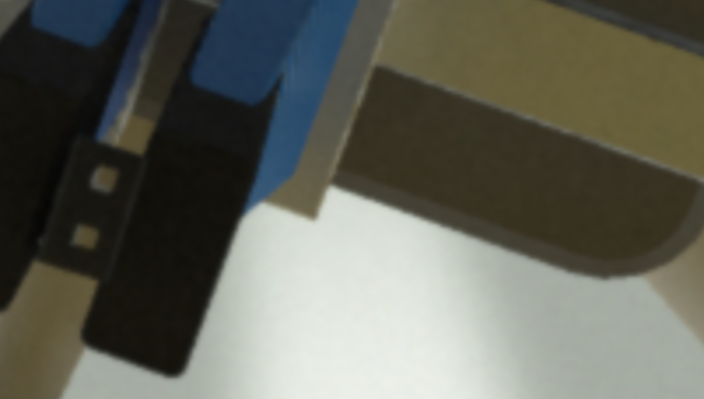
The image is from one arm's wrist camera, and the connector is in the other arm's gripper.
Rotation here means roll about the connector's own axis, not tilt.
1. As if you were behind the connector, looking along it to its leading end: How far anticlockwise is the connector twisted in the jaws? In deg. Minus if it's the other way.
-2
